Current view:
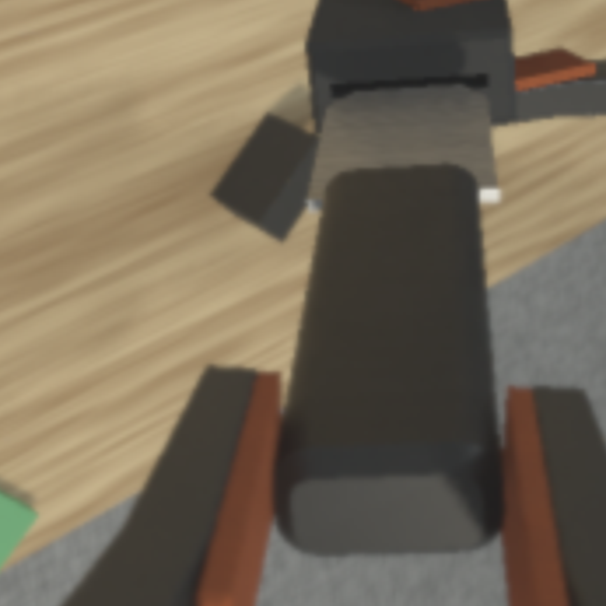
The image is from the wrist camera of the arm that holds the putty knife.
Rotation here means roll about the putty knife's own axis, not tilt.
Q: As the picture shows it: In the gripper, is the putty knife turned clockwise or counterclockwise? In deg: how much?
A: counterclockwise, 7°

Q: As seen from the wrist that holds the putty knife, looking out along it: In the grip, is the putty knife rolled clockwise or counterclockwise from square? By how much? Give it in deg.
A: counterclockwise, 7°

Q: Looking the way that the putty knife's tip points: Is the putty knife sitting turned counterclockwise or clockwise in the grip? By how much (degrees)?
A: counterclockwise, 7°
